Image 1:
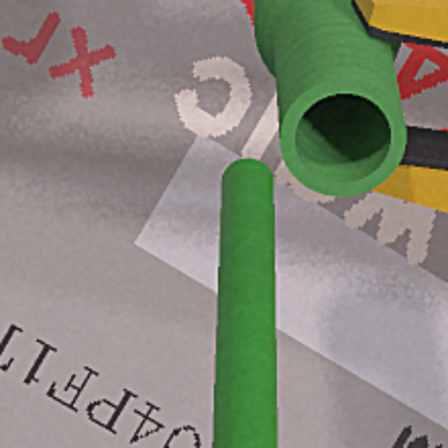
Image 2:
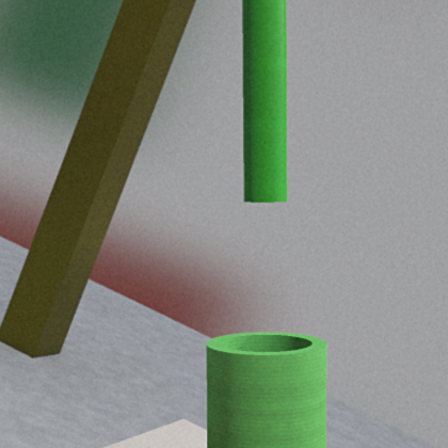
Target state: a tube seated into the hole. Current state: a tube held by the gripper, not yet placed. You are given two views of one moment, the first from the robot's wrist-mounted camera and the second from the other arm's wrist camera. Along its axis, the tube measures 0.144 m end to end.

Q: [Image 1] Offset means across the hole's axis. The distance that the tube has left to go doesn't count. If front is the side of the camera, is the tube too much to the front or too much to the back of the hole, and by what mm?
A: Too much to the front, 4.1 mm.

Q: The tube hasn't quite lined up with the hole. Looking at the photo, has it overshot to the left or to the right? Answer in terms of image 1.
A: It has overshot to the left.
